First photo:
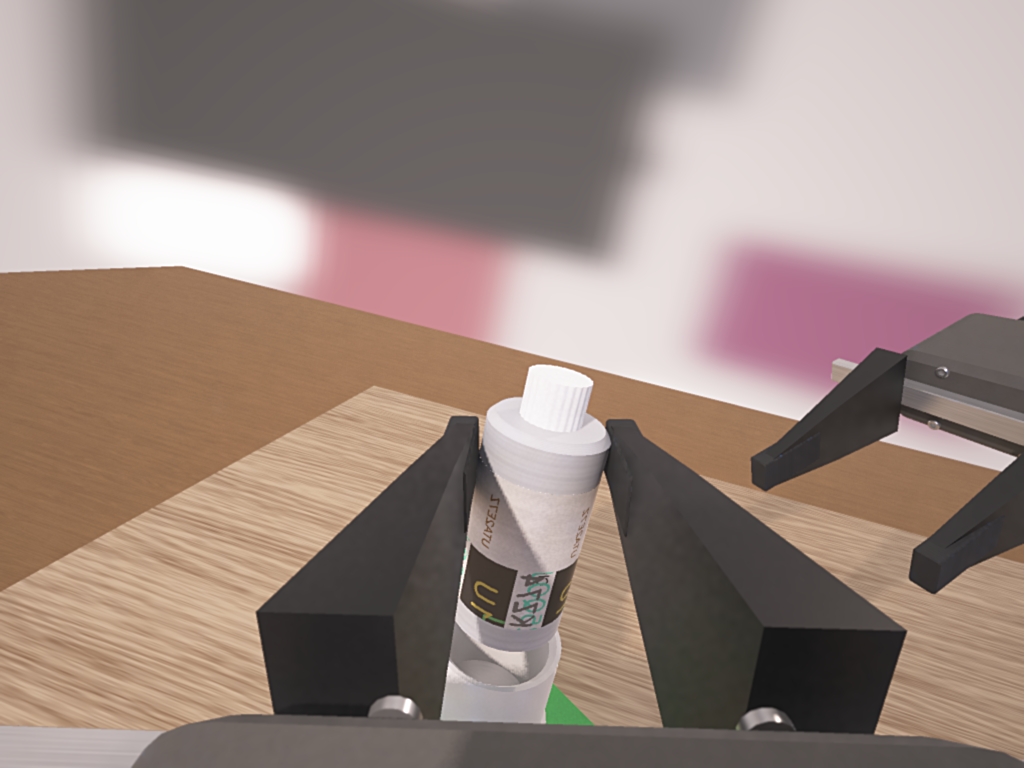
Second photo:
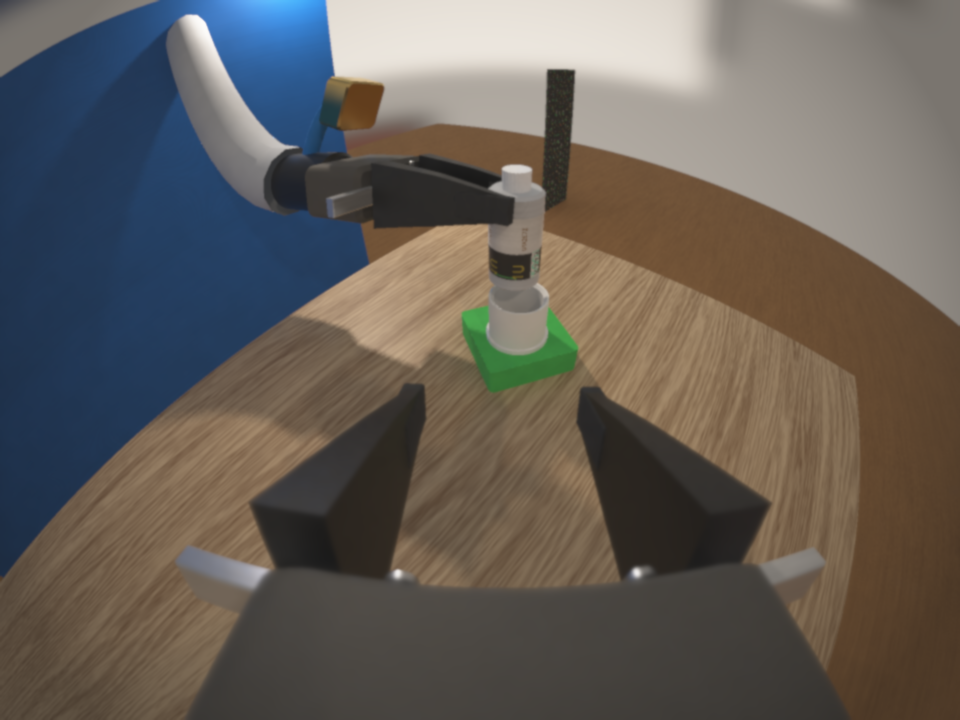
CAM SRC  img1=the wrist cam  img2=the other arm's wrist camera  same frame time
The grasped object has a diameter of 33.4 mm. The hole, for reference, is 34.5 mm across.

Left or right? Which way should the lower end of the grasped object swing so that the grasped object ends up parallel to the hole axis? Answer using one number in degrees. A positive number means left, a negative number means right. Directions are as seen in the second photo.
0.0
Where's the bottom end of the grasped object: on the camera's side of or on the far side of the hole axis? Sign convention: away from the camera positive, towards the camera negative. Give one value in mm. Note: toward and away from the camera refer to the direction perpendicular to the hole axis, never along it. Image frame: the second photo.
1.8
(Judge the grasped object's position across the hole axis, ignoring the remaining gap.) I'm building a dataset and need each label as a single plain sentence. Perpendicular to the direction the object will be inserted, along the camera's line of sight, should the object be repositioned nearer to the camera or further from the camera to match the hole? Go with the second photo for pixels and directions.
It should be repositioned nearer to the camera.
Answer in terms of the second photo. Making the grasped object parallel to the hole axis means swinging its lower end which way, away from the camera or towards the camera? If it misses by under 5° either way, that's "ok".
ok
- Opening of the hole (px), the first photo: x=497, y=632
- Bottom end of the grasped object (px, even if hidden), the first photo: x=503, y=611
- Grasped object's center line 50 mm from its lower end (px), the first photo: x=539, y=464
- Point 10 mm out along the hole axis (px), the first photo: x=503, y=607
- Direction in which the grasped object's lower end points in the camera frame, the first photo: [-0.20, 0.93, 0.30]
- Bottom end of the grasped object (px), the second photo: x=513, y=278
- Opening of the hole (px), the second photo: x=518, y=295
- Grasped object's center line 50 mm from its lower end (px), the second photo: x=516, y=209
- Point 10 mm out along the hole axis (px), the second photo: x=519, y=283
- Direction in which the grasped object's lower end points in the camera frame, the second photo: [0.02, 0.70, 0.72]
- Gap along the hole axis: 12.5 mm
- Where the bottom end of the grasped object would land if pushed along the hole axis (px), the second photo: x=513, y=293
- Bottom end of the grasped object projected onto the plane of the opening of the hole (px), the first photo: x=496, y=643
